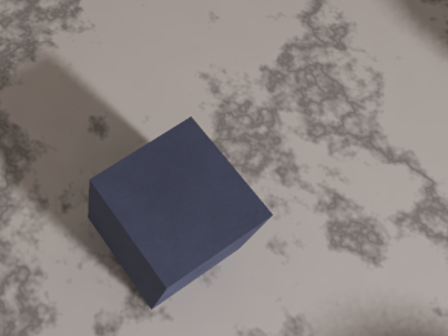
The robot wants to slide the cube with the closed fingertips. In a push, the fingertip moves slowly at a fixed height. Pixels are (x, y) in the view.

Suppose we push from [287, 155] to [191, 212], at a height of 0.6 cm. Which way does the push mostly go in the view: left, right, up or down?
left

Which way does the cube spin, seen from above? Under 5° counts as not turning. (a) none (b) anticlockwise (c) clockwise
a
